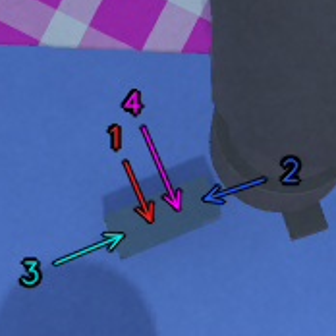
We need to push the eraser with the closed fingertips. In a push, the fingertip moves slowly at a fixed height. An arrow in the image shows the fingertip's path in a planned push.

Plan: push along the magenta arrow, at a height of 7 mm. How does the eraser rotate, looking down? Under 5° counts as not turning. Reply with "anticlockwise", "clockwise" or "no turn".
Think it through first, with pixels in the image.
The push goes from (143, 127) to (177, 208).
In the image, it goes mostly down.
The center of mass is at (162, 217).
The push's line passes right of the center of mass.
Pushing down, right of the center of mass, turns it clockwise.
Answer: clockwise
